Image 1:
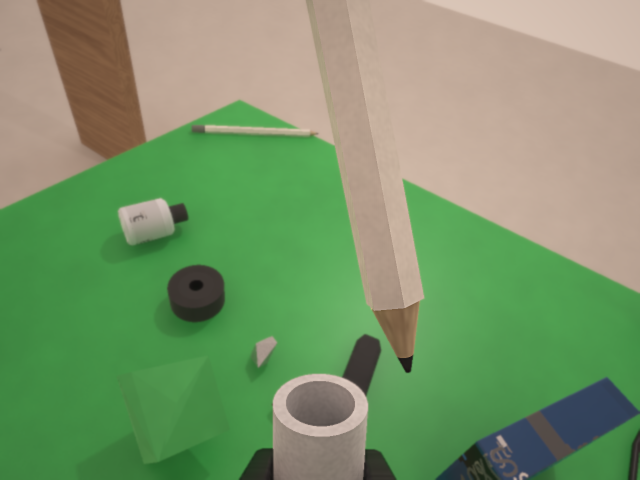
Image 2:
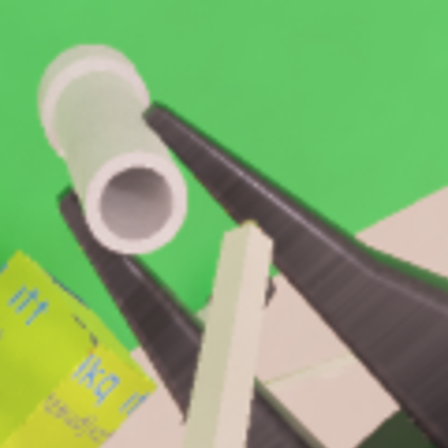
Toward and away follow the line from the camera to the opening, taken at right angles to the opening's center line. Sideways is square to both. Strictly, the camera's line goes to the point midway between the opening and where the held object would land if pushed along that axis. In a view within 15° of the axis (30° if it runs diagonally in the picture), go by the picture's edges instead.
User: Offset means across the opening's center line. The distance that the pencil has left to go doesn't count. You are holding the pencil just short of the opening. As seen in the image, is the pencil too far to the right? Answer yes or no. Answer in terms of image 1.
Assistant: Yes
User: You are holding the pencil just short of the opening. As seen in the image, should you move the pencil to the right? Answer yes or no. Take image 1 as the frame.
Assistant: No
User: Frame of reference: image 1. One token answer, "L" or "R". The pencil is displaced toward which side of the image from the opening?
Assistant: R
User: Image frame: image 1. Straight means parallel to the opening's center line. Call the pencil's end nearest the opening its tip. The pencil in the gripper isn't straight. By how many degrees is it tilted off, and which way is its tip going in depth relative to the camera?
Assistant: 8.6°, tip toward the camera
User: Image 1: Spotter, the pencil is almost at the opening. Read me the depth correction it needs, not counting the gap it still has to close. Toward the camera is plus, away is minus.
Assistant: -7 mm
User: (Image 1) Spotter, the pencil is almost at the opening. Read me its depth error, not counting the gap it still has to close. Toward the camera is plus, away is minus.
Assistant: +7 mm
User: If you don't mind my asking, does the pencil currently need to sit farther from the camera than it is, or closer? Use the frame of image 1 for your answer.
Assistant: farther
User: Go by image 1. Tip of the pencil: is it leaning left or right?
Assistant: Right.
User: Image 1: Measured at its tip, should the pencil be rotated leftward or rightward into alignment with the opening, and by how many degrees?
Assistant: Leftward, 14.4°
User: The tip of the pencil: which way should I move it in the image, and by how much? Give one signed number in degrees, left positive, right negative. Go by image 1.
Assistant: 14.4°
